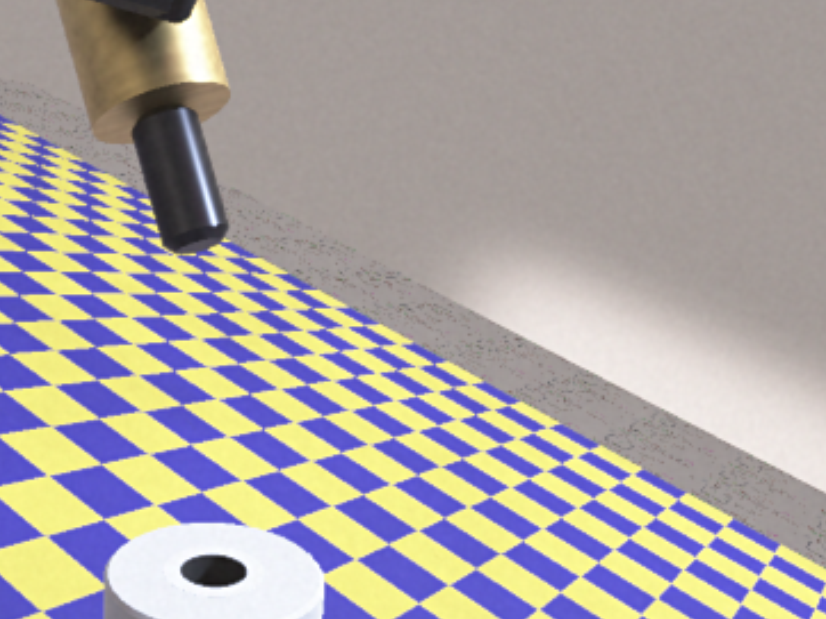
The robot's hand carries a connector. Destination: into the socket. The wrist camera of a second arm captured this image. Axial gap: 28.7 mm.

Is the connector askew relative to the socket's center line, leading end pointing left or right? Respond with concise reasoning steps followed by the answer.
Leading end at [199, 246]
10 mm back along its center line: [165, 126]
If it were straight, that would be at [201, 114]
The difference has a component of 38.0 px left
At about 12.99 px/mm, that's 38.0 / 12.99 = 2.9 mm
Its rear end leans asin(2.9 / 10) = 17° that way, so its leading end points right
Answer: right
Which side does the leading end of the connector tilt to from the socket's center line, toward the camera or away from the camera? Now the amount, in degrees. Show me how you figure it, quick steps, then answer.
If it were straight, the connector would be seen about 78° from end-on
It's seen about 102° from end-on
Its rear end leans 102 - 78 = 24° away from the camera, so its leading end points toward the camera
Answer: toward, 24 degrees
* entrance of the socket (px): [213, 570]
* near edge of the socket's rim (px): [213, 588]
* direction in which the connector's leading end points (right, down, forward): [0.27, 0.96, -0.06]
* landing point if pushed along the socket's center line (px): [192, 569]
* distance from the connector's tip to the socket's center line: 1.9 mm
